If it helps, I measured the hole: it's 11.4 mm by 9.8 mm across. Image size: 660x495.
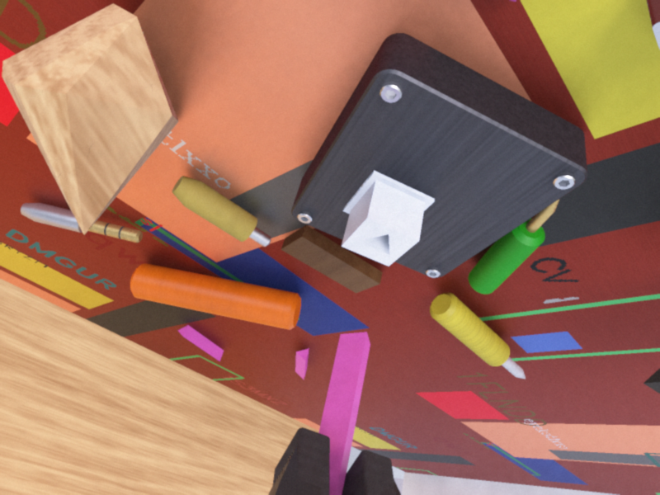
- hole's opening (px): (378, 243)
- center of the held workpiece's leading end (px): (359, 336)
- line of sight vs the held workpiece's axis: 70°
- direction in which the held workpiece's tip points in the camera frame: [0.22, -0.85, 0.49]
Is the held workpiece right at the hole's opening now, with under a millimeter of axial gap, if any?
no
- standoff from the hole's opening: 31 mm
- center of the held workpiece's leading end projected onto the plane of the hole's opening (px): (378, 243)
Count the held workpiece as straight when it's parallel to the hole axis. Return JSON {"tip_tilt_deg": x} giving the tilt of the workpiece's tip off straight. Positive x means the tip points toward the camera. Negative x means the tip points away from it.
{"tip_tilt_deg": 3}
